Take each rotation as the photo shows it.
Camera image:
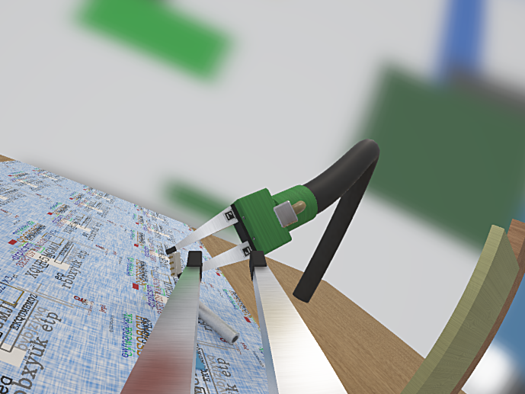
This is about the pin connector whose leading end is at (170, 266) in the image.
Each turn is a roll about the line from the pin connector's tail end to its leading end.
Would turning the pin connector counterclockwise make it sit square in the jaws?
yes

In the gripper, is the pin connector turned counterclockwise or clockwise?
clockwise

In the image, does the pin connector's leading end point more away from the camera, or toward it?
toward
